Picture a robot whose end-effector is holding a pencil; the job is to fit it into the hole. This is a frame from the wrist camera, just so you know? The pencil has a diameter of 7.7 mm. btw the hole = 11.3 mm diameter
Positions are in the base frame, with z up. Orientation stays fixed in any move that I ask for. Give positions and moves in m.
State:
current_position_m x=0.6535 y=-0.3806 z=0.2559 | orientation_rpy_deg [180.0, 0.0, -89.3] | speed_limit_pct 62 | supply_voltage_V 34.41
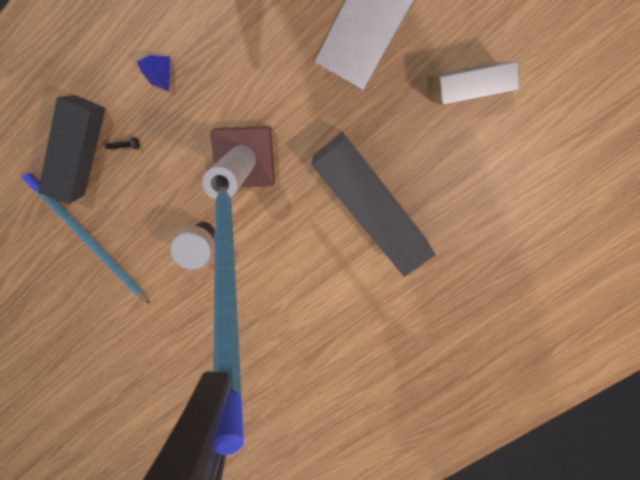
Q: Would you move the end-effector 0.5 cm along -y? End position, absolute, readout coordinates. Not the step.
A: x=0.6535 y=-0.3856 z=0.2559

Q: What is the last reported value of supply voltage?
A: 34.41 V
